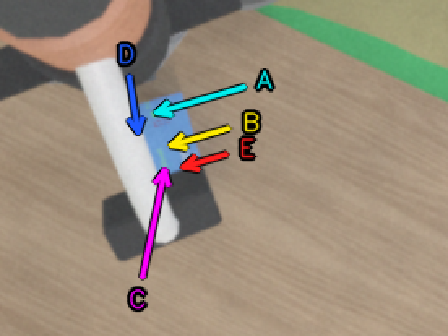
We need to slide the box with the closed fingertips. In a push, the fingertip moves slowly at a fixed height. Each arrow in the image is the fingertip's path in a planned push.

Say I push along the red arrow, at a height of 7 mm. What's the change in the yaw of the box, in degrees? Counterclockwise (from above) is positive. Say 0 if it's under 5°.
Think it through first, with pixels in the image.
The push goes from [226, 154] to [183, 166].
In the image, it goes mostly left.
The center of mass is at [170, 145].
The push's line passes below the center of mass.
Pushing left, below the center of mass, turns it clockwise.
Answer: -30
